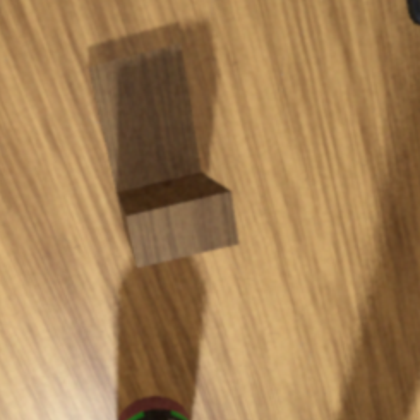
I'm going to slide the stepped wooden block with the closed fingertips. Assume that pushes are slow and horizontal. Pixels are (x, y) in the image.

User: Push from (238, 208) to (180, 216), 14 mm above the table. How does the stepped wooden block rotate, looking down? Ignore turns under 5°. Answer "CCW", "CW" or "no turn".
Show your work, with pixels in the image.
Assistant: In the image, it goes mostly left.
The center of mass is at (163, 187). Projected to the push's height, it's at (159, 183).
The push's line passes below the center of mass.
Pushing left, below the center of mass, turns it clockwise.
Answer: CW
